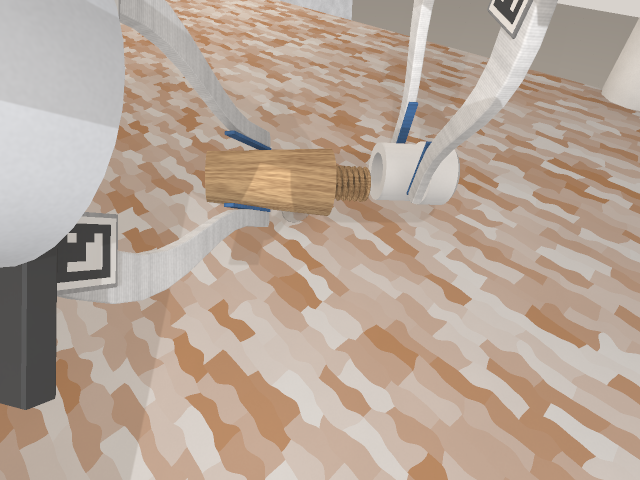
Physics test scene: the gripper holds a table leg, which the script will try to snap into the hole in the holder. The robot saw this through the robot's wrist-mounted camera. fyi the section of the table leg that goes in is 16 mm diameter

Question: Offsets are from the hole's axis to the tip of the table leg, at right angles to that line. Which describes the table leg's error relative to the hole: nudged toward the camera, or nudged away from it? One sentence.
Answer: It's nudged toward the camera.
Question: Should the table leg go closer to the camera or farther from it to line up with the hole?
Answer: Farther
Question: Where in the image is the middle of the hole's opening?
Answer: x=376, y=171
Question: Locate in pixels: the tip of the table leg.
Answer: x=365, y=184
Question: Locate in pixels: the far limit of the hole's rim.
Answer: x=371, y=171
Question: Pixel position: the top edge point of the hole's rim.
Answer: x=377, y=152
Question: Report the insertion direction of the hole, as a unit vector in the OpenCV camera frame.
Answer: [0.99, 0.01, 0.17]
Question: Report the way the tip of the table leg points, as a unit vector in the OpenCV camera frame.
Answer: [0.98, 0.02, 0.21]
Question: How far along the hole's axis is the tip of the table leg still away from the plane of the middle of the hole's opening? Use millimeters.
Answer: 6.1 mm
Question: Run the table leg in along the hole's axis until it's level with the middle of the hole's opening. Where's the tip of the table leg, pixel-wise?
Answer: x=378, y=185
